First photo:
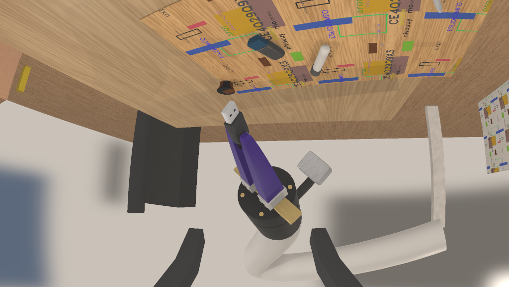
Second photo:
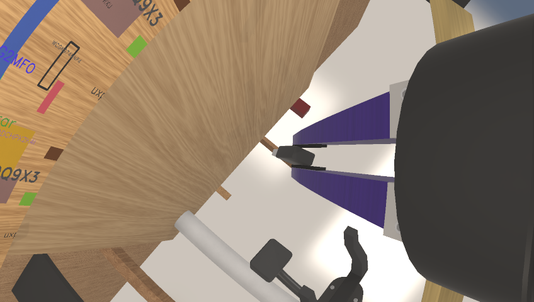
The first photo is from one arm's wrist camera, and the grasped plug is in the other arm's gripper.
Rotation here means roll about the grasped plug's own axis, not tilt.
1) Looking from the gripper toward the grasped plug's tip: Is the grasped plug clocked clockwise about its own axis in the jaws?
yes
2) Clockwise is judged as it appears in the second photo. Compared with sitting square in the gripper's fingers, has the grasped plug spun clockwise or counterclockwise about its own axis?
clockwise
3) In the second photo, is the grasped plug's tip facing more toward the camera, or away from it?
away
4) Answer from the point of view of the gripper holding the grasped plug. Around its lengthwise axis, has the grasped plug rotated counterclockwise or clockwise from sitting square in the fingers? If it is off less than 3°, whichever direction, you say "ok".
clockwise
